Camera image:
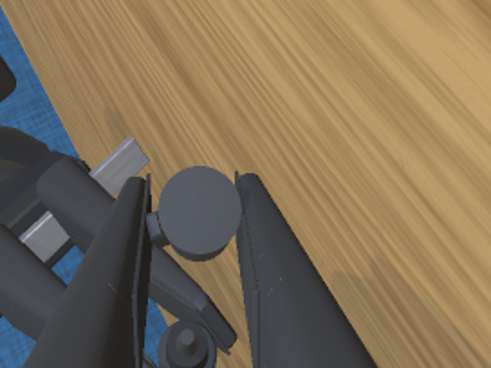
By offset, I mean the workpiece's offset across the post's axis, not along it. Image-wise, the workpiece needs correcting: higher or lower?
Lower
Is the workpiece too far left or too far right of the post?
right
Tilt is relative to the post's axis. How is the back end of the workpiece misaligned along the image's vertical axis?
Tilted down
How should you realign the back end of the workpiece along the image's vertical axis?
Tilt it up
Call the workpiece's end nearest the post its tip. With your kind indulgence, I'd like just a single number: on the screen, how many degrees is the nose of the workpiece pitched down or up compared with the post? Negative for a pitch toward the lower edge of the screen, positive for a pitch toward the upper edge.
+13°
